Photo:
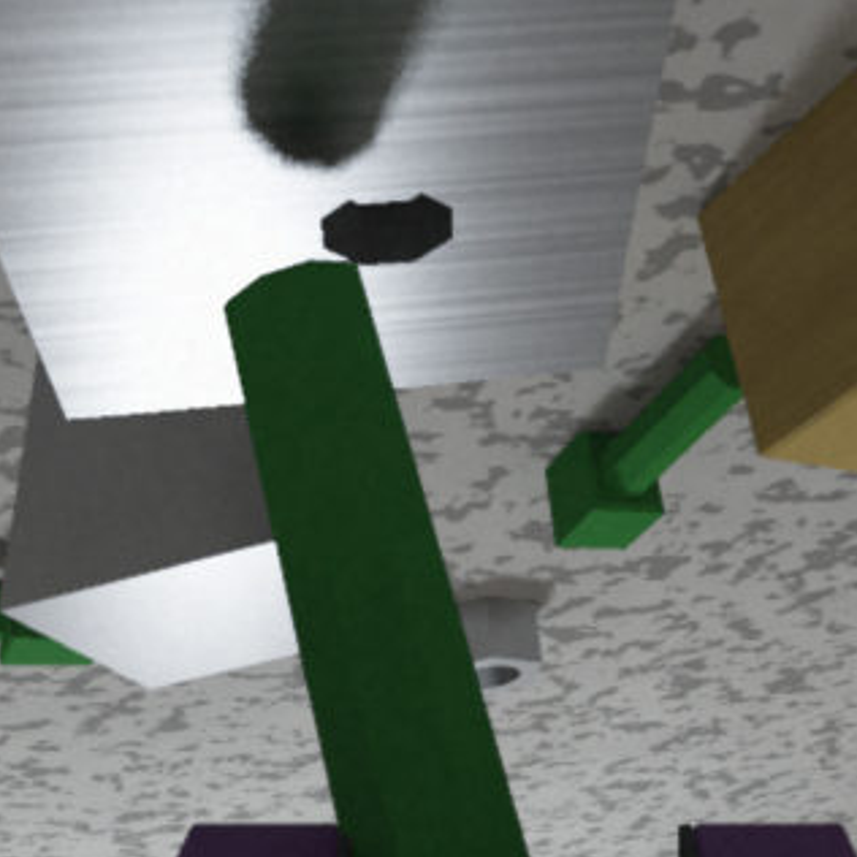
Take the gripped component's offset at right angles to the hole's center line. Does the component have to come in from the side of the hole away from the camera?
No
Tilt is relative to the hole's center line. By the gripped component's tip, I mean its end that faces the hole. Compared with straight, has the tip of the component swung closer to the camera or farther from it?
closer
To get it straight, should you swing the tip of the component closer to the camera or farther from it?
farther
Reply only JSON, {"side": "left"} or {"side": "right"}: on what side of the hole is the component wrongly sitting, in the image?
{"side": "left"}
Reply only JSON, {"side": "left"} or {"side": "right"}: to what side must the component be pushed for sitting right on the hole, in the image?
{"side": "right"}
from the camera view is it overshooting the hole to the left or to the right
to the left
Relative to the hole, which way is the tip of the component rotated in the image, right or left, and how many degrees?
Left, 13 degrees
